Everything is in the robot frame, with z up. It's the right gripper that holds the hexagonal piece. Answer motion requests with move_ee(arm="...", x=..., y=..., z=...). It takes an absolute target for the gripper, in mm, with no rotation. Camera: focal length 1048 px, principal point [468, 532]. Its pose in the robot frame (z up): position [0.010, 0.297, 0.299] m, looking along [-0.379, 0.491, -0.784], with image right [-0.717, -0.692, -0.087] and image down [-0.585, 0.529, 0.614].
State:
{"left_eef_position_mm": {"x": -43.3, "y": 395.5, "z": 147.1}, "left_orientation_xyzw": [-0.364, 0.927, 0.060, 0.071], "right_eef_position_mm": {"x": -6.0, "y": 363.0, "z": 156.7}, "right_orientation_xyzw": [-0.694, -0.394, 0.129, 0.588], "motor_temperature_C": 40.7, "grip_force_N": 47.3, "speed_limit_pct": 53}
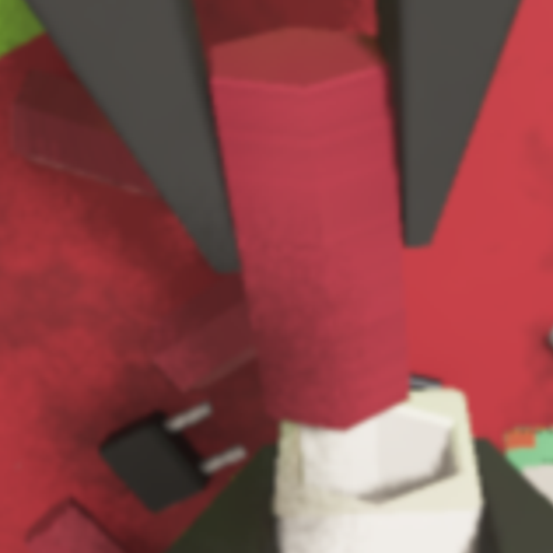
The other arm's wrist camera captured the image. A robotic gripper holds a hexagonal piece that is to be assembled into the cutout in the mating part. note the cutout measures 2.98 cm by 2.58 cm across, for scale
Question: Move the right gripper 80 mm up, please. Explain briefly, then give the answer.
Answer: Now at {"x": -6.0, "y": 363.0, "z": 156.7}
Move by {"x": 0.0, "y": 0.0, "z": 80.0}
x: -6.0 + 0.0 = -6.0
y: 363.0 + 0.0 = 363.0
z: 156.7 + 80.0 = 236.7
So: move_ee(arm="right", x=-6.0, y=363.0, z=236.7)
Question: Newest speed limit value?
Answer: 53%
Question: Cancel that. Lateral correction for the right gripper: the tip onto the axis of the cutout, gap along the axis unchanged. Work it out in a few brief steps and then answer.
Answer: Now at {"x": -6.0, "y": 363.0, "z": 156.7}
Move by {"x": -4.6, "y": -4.2, "z": -0.2}
x: -6.0 - 4.6 = -10.6
y: 363.0 - 4.2 = 358.8
z: 156.7 - 0.2 = 156.5
So: move_ee(arm="right", x=-10.6, y=358.8, z=156.5)
